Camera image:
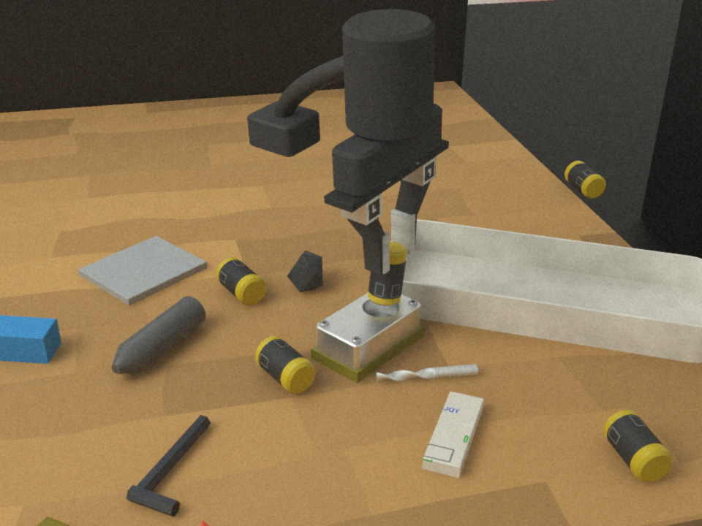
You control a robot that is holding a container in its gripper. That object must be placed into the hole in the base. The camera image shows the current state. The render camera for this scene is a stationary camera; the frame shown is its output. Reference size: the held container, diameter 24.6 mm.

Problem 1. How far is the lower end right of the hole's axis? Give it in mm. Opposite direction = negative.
2
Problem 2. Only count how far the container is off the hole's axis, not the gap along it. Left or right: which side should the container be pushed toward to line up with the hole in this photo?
left
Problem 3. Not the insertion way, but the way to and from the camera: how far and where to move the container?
8 mm closer to the camera
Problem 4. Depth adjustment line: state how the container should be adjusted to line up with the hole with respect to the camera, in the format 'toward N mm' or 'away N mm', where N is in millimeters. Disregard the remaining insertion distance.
toward 8 mm
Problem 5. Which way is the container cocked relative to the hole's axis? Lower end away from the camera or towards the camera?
towards
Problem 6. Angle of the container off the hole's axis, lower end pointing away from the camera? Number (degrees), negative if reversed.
-7
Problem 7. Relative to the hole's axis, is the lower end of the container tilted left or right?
left
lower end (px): (383, 299)
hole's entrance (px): (380, 307)
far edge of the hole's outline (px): (381, 297)
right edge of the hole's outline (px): (399, 307)
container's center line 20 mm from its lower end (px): (387, 275)
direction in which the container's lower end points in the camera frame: [-0.10, 0.91, 0.39]
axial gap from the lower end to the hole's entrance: 2 mm
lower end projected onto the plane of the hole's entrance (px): (383, 301)
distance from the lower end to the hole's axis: 8 mm
